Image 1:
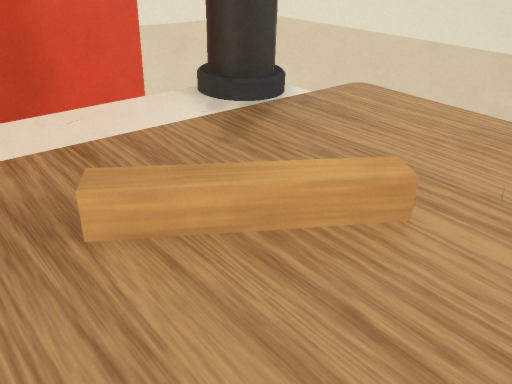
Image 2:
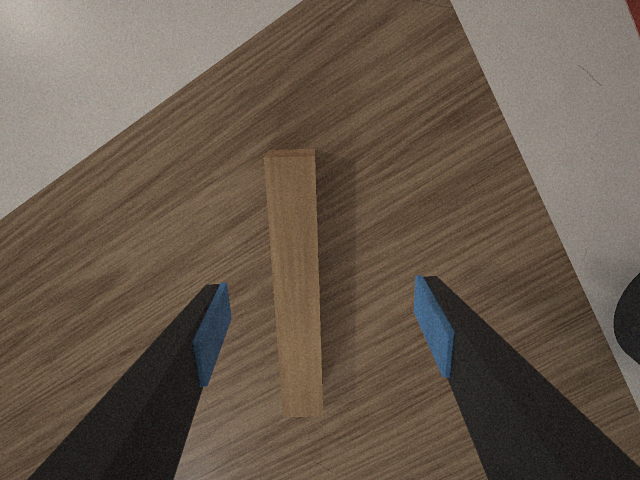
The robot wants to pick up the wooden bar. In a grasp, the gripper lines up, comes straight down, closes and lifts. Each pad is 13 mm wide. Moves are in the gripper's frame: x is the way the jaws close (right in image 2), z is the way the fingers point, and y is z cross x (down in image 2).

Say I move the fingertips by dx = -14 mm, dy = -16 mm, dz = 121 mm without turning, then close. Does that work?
Yes

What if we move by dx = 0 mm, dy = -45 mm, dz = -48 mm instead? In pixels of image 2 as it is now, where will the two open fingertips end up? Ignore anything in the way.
[141, 193] and [494, 180]

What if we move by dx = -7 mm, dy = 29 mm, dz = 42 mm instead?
[238, 313] and [371, 308]

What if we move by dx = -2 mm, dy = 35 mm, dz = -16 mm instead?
[224, 432] and [413, 425]

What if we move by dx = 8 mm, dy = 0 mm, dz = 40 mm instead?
[269, 251] and [412, 245]

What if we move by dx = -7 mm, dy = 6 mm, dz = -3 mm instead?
[205, 325] and [391, 318]

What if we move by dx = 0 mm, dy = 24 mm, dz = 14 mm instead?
[245, 341] and [402, 336]

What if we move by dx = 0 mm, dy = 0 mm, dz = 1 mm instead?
[230, 299] and [413, 292]

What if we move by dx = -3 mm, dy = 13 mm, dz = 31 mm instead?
[242, 292] and [387, 286]
